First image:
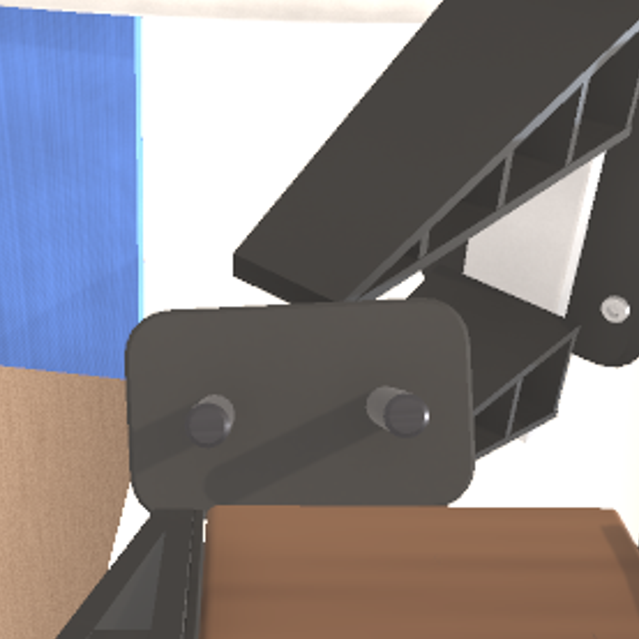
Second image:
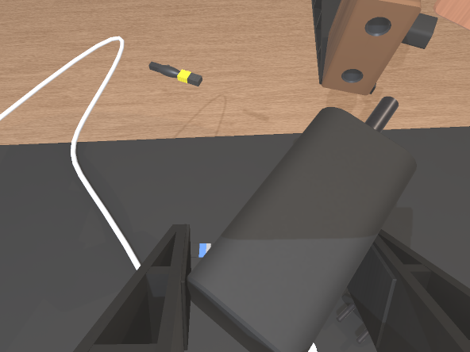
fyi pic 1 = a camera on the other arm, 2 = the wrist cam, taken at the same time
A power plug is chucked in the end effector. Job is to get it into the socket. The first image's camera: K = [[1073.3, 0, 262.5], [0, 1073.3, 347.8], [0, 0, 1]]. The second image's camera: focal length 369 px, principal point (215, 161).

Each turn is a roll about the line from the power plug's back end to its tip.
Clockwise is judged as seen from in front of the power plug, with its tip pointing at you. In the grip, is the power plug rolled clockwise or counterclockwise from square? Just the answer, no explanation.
Counterclockwise

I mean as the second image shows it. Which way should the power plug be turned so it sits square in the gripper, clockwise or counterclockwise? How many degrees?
4° counterclockwise

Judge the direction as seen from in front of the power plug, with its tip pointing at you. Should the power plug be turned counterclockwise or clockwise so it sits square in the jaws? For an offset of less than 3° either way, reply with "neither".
Clockwise

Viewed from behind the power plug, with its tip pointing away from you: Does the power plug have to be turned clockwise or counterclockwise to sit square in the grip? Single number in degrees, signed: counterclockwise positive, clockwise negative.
4
